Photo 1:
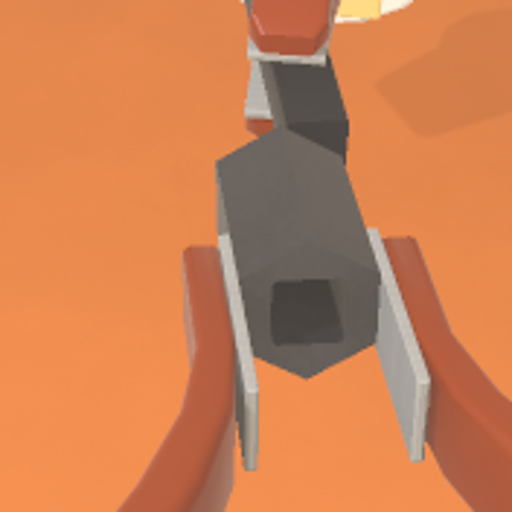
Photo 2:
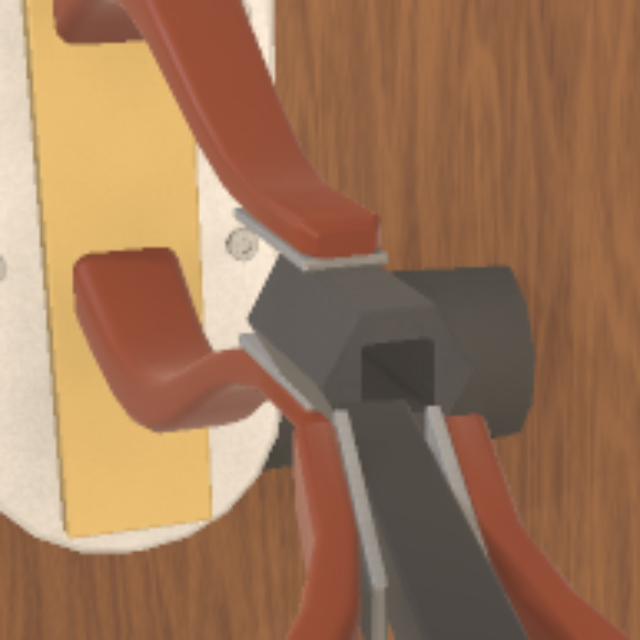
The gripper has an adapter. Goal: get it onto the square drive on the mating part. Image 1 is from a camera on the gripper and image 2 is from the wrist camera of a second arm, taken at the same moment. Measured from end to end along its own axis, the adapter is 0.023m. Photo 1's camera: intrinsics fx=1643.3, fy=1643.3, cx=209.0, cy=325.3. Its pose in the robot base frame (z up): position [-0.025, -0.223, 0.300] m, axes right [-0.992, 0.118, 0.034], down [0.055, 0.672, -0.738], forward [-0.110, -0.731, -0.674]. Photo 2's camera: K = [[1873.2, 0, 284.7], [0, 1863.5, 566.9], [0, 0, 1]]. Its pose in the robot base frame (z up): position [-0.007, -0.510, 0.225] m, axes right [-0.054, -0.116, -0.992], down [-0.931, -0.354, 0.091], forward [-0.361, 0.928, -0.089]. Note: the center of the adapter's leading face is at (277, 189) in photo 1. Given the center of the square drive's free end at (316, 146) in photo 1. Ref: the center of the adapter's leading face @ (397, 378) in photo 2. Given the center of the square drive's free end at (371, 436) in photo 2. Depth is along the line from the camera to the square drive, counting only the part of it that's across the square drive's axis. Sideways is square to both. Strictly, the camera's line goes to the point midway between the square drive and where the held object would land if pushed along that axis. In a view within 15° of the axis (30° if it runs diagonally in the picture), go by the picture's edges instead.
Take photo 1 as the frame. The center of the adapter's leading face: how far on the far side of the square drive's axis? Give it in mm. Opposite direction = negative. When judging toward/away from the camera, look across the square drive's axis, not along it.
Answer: 1.7

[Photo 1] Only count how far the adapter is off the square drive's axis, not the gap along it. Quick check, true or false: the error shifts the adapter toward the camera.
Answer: False

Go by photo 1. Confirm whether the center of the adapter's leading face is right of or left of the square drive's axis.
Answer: Left

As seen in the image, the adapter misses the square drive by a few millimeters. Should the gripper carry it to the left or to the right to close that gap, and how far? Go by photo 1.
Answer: To the right, 4.8 mm

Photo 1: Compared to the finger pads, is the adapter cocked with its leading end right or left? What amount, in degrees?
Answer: 0°

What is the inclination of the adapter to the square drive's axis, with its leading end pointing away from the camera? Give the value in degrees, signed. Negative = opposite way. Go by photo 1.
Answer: 12

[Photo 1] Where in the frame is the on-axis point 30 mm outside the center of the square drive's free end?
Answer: (372, 357)

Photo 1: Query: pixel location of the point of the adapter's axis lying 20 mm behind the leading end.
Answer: (303, 292)

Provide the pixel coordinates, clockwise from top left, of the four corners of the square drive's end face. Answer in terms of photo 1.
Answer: (287, 123), (349, 119), (345, 169), (284, 173)

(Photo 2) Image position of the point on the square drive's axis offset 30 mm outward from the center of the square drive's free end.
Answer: (334, 350)

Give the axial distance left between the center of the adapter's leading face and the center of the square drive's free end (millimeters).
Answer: 3.0 mm

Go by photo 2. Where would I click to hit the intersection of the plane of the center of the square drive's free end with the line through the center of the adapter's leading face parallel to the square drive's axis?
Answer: (402, 387)

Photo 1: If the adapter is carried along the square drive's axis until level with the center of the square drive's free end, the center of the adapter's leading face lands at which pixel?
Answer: (273, 171)

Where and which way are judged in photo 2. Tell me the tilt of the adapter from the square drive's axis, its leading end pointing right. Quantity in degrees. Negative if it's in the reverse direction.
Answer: 10

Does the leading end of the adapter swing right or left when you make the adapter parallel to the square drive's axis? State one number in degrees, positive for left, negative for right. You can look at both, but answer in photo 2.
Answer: 10
